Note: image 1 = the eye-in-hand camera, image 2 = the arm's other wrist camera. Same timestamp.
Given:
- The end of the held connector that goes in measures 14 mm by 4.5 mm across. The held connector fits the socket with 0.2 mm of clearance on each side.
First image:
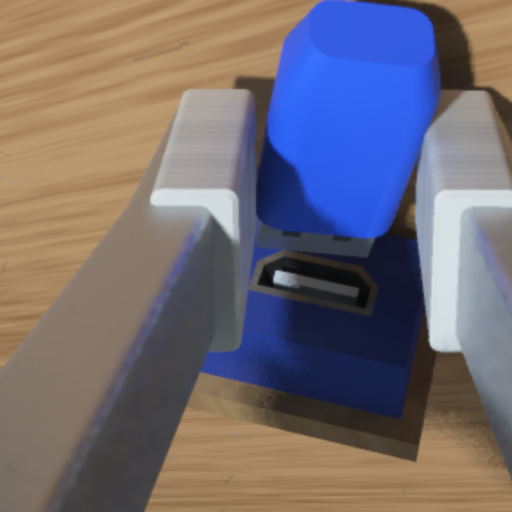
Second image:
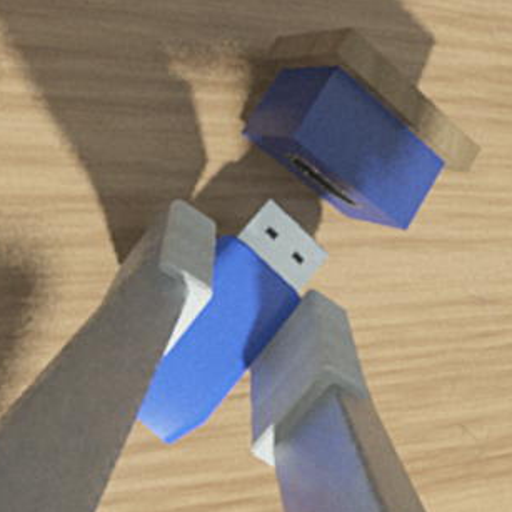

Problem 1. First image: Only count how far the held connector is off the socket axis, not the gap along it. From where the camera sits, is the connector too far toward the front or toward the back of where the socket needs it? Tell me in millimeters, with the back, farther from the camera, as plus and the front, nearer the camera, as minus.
+0.7 mm
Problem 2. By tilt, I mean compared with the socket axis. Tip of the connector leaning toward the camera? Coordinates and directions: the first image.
No
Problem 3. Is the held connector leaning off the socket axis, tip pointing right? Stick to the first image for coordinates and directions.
no
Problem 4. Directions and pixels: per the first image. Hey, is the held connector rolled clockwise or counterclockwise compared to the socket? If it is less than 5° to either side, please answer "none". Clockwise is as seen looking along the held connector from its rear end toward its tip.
counterclockwise
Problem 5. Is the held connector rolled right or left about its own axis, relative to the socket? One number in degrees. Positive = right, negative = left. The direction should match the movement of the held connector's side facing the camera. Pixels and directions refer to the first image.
14
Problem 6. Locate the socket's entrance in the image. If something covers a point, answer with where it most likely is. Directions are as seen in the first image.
(315, 280)
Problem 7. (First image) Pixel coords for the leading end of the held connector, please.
(312, 237)
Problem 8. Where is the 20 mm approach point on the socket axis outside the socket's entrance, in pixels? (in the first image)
(314, 190)
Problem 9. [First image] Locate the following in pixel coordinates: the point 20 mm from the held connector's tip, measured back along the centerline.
(338, 146)
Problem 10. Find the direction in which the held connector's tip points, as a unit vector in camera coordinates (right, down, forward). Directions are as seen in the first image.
[-0.18, 0.67, 0.72]
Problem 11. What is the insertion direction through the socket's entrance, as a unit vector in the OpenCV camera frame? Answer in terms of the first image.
[-0.02, 0.72, 0.70]
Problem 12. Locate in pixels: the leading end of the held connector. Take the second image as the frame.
(296, 226)
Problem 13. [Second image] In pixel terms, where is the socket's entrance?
(322, 181)
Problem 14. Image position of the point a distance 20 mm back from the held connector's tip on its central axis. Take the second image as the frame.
(220, 317)
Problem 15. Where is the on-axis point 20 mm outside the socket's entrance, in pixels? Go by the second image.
(261, 280)
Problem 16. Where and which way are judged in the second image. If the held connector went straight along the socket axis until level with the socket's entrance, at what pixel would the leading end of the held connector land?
(322, 182)
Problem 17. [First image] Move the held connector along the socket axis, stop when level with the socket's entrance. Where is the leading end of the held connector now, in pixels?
(312, 276)
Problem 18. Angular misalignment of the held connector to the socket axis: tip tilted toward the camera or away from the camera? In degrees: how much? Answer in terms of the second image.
away, 5°
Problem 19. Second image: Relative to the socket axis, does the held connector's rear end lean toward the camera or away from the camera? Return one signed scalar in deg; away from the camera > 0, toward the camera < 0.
-5
